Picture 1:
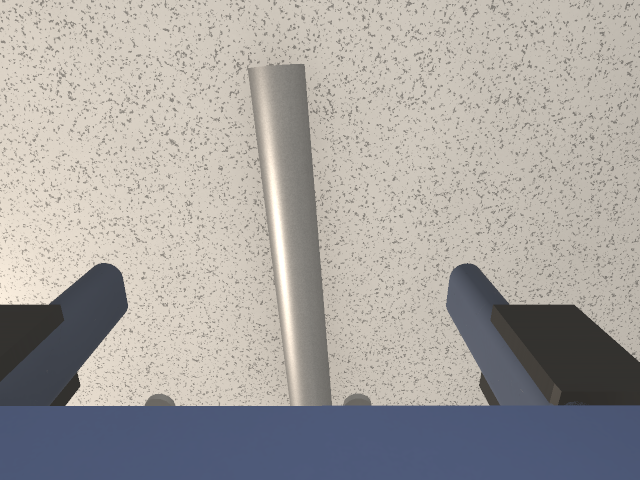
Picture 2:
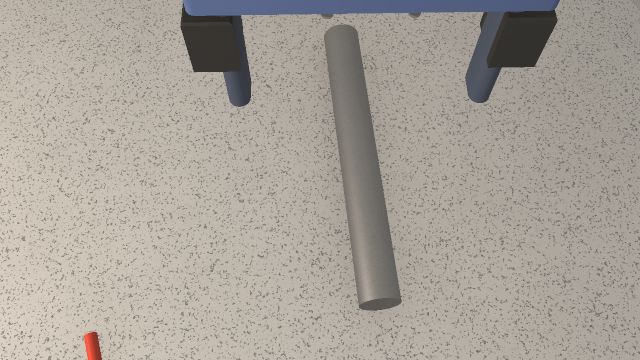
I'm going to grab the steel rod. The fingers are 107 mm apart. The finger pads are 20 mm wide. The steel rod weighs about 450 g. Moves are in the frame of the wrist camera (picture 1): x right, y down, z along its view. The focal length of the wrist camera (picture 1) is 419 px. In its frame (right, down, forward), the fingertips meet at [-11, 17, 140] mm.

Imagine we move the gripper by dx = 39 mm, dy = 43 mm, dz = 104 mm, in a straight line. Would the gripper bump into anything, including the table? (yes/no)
yes

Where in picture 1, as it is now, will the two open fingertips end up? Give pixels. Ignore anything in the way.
[276, 342] and [460, 342]
